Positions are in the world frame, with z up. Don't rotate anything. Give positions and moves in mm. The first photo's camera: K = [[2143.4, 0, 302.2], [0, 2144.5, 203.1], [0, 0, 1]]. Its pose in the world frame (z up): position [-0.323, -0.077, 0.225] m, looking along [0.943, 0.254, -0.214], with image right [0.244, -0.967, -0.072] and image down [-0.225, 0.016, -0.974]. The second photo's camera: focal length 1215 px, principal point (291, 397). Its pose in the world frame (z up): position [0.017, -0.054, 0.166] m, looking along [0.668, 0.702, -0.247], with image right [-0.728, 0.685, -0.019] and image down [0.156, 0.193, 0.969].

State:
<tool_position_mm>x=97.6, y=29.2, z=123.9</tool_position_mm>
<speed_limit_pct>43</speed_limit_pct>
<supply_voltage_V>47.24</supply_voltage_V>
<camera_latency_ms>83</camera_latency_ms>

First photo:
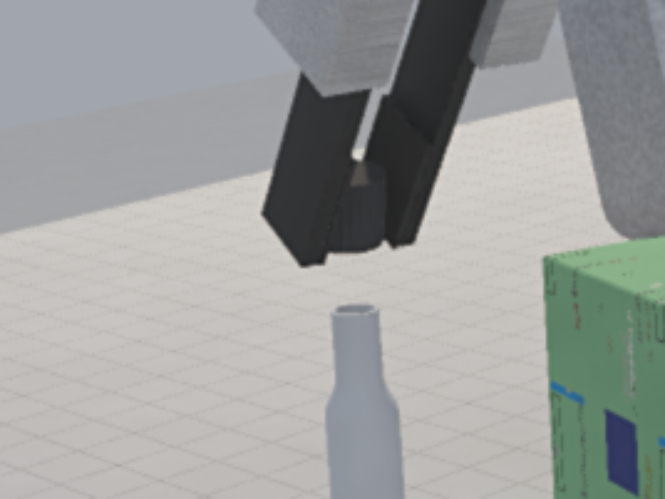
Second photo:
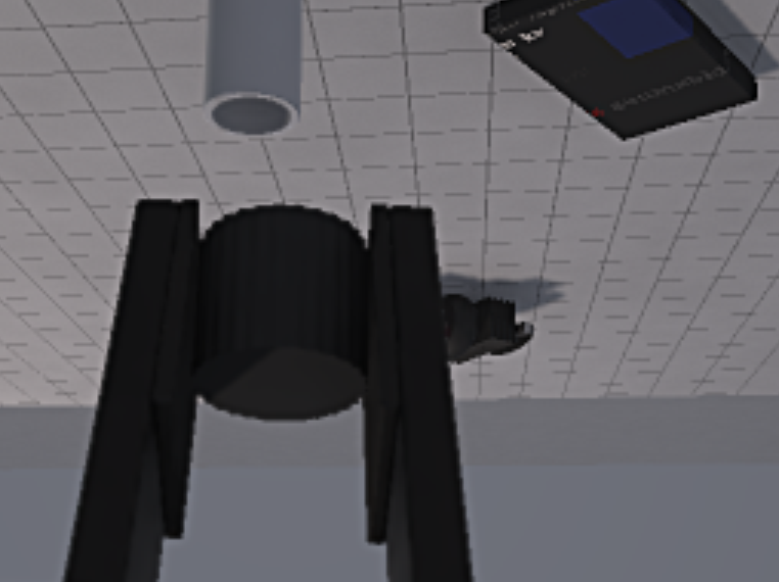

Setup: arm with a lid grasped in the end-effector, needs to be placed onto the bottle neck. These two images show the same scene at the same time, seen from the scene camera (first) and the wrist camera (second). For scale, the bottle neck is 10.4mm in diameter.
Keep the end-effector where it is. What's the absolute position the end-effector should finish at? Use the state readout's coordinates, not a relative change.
x=97.6, y=29.2, z=123.9
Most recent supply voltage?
47.24 V
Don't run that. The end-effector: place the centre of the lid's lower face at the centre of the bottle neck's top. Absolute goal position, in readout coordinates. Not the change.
x=102.7, y=29.1, z=107.5
